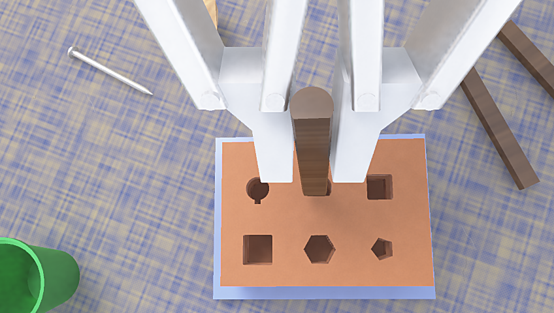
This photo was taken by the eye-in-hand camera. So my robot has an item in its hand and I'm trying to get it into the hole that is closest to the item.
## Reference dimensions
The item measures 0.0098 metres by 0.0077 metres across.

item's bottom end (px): (314, 188)
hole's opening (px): (318, 187)
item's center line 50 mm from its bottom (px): (313, 150)
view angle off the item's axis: 13 degrees
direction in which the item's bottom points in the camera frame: [0.09, 0.29, 0.95]

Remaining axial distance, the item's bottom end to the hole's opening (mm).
Unclear from nearly end-on: probably 0 to 18 mm. A look from the side would help.
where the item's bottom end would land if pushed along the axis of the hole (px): (314, 190)

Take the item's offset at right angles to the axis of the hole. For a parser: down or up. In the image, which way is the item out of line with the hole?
down

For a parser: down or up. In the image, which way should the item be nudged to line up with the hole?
up

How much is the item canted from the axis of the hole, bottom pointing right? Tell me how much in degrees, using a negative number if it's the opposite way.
+2

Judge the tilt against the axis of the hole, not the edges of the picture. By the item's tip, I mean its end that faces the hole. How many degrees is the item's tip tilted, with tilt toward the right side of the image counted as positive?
2°

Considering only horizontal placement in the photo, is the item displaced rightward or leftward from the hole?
It's displaced leftward.

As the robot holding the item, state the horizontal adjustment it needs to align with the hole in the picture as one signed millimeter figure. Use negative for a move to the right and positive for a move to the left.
-1.7 mm

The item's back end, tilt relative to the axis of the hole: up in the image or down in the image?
up

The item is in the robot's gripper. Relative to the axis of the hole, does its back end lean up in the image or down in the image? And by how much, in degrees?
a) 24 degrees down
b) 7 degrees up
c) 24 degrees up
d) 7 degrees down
b
